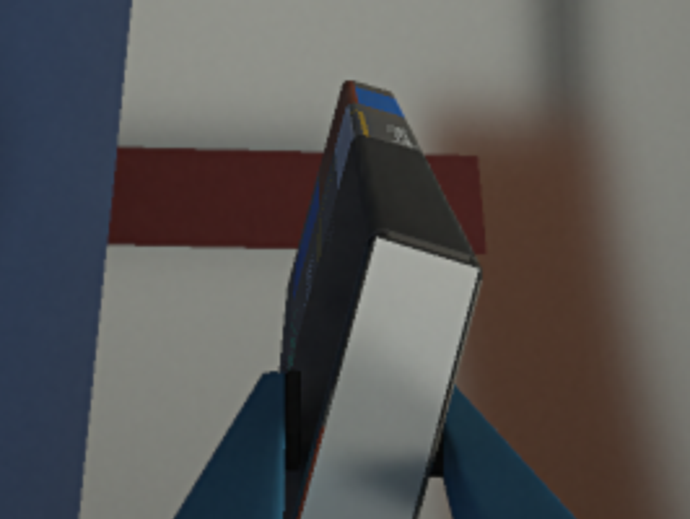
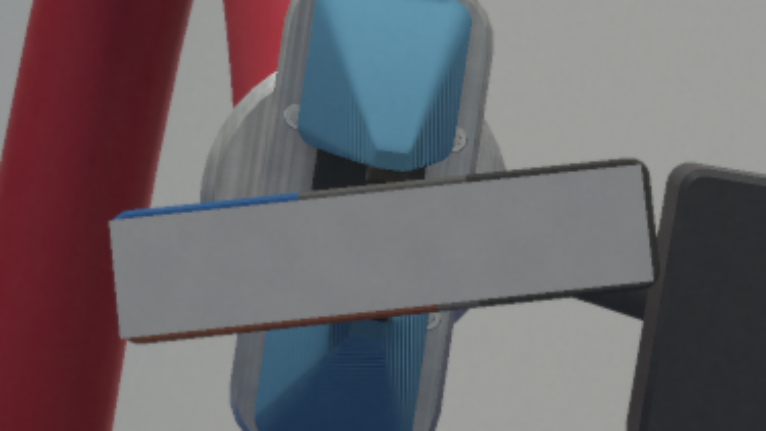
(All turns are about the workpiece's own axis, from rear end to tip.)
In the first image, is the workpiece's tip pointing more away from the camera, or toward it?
away
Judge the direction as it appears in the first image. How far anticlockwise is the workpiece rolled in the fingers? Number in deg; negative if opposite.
-14
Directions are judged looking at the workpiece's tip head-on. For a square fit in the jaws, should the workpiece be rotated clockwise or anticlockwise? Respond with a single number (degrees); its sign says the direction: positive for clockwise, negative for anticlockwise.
14
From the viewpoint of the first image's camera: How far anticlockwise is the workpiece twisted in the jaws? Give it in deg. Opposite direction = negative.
-14
